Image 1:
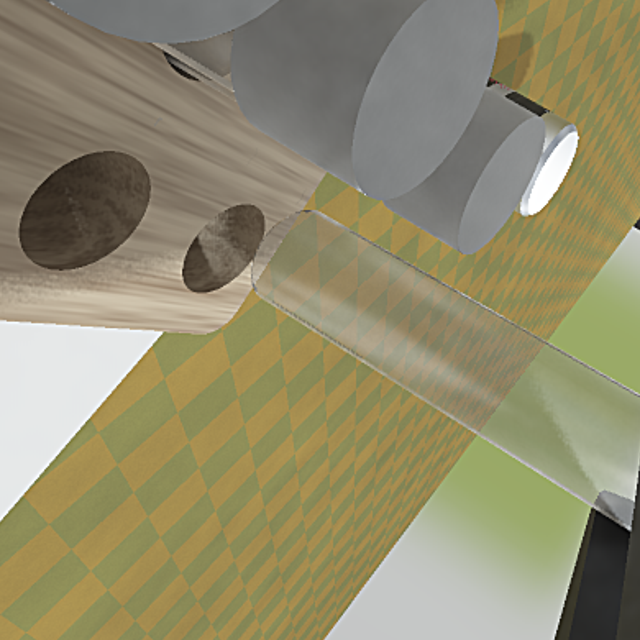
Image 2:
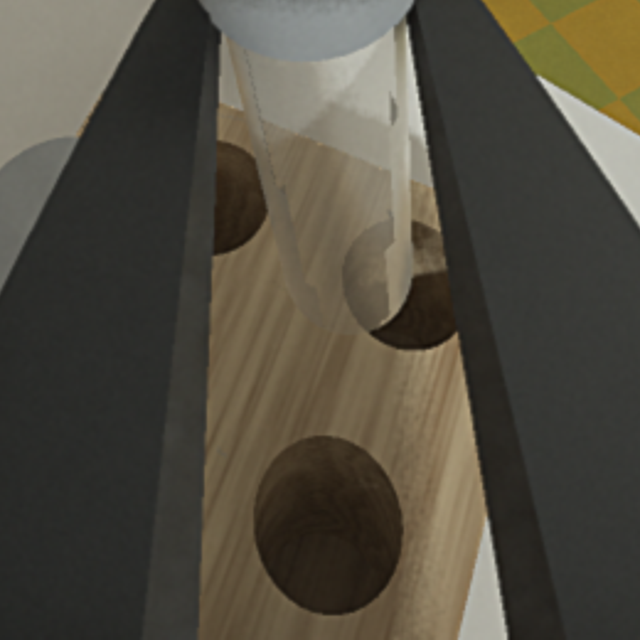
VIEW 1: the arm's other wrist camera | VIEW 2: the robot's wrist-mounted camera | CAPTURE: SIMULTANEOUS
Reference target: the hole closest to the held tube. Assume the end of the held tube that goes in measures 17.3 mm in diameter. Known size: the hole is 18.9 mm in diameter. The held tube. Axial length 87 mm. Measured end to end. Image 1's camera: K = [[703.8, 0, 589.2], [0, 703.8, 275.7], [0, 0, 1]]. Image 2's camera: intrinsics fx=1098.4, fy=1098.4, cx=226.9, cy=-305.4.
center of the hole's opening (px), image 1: (226, 249)
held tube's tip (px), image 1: (289, 253)
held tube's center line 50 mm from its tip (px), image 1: (535, 400)
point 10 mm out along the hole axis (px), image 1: (269, 276)
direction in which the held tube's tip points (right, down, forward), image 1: [-0.85, -0.45, 0.26]
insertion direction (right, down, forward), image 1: [-0.85, -0.51, 0.13]
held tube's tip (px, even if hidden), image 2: (347, 266)
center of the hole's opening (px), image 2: (406, 282)
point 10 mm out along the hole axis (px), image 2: (411, 248)
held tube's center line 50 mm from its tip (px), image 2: (323, 88)
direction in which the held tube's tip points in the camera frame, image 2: [0.12, 0.72, 0.68]
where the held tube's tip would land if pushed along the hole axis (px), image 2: (343, 318)
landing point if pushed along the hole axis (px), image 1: (218, 208)
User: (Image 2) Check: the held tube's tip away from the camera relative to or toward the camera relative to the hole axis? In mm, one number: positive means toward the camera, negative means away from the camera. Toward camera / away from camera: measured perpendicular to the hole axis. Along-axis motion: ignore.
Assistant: +7
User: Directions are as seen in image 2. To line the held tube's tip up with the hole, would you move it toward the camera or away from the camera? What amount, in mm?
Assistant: away, 7 mm
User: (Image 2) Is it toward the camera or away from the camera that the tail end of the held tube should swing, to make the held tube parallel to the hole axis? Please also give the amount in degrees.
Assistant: away, 7°
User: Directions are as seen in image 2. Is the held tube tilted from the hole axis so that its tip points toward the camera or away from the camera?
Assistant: away
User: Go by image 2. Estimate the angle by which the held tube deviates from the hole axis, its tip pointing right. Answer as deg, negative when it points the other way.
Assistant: +4
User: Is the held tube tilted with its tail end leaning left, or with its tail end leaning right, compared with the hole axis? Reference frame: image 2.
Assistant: left
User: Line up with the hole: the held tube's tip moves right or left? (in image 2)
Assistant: right
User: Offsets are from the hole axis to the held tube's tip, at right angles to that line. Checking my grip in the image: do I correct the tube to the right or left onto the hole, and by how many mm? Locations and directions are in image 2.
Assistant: Right, 8 mm
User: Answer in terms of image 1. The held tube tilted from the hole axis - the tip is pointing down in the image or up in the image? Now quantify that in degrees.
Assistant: down, 1°
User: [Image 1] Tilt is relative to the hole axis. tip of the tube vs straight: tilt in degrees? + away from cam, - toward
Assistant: +8°
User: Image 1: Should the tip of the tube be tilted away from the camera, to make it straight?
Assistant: No
